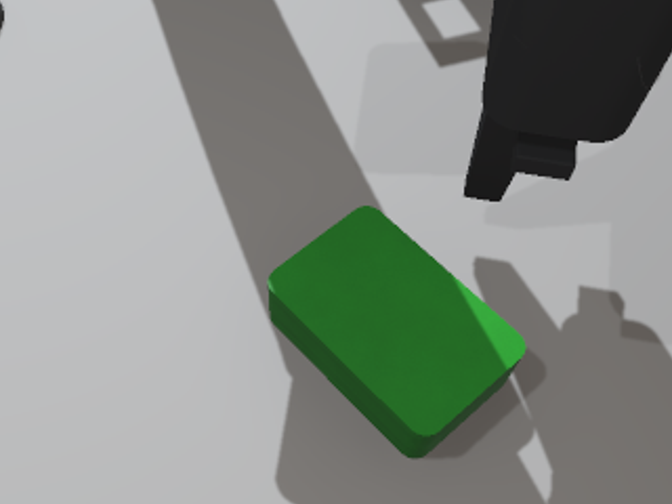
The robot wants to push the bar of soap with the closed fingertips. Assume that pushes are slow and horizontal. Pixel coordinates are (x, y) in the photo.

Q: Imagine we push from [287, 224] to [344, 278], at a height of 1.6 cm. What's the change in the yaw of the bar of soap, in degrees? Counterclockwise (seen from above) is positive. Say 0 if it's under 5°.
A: 0
